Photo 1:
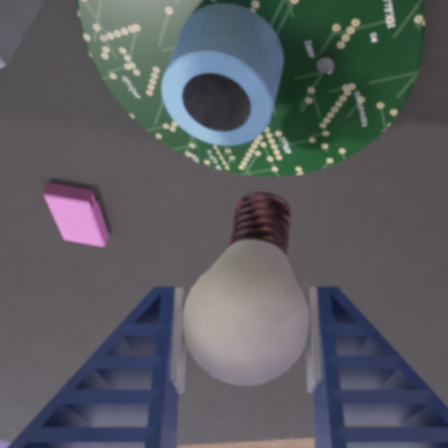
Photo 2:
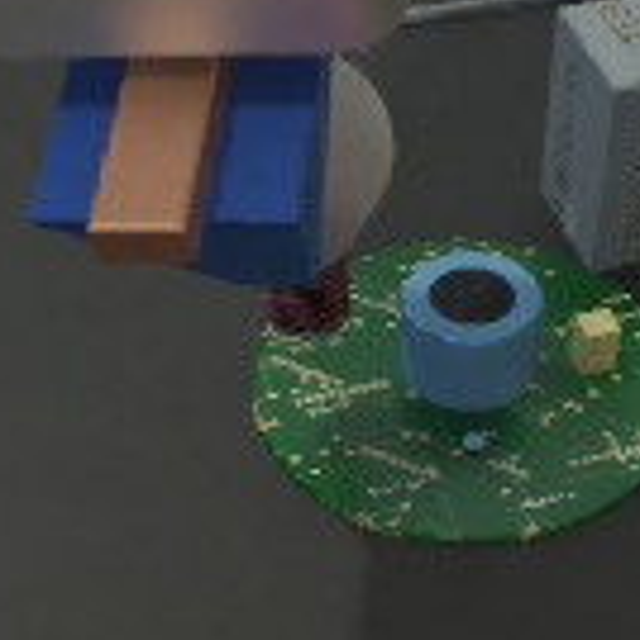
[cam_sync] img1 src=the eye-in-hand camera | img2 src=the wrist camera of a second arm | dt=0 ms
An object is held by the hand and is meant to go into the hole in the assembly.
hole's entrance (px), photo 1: (216, 104)
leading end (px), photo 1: (264, 209)
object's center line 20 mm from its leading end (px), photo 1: (252, 280)
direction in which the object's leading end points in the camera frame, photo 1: [0.15, -0.88, 0.45]
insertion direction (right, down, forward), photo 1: [0.18, -0.87, 0.45]
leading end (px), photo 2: (307, 309)
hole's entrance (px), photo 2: (472, 295)
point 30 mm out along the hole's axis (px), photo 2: (481, 137)
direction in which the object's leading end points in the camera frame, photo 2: [0.00, 0.56, 0.83]
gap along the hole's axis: 4.6 mm
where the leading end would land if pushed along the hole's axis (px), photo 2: (308, 332)
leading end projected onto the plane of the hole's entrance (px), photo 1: (267, 195)
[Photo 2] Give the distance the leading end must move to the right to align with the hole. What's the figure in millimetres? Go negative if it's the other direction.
26.5
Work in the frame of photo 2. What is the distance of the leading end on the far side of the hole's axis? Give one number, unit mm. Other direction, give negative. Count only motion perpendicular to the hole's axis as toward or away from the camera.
-8.9
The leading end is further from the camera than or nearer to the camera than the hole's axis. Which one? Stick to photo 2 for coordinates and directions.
nearer
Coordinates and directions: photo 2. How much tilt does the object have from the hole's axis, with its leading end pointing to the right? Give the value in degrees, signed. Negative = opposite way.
0.2
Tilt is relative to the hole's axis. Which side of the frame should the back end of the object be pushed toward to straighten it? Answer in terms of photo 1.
Left
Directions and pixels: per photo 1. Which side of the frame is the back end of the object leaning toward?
Right
